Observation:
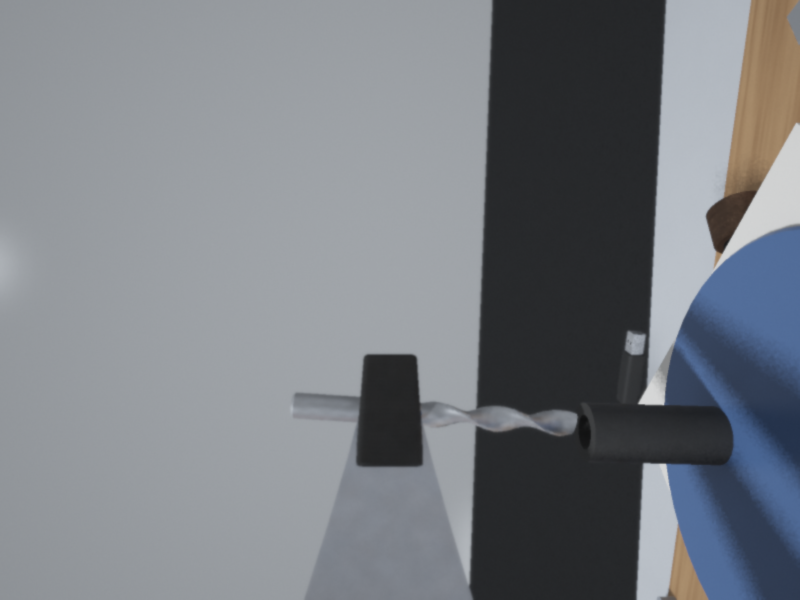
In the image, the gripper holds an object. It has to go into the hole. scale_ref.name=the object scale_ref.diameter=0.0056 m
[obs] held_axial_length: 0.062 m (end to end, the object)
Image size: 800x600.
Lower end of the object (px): [573, 423]
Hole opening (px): [584, 431]
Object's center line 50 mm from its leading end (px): [346, 408]
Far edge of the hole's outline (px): [578, 431]
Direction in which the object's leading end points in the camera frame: [1.00, 0.08, 0.05]
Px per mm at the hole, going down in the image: 4.7
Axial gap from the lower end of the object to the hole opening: 2 mm
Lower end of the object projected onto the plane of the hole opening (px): [582, 424]
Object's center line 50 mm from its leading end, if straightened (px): [346, 417]
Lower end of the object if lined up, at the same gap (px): [575, 431]
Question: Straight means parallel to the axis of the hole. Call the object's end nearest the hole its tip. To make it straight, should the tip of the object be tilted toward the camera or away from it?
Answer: The tip should be tilted 2° toward the camera.
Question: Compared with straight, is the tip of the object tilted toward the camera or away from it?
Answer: The tip is tilted 2° away from the camera.
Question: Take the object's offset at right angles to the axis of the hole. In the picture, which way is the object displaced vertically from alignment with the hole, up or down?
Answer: Up
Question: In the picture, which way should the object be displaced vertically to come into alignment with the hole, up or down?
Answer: Down
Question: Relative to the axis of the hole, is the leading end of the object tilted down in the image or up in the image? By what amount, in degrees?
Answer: Down, 2 deg
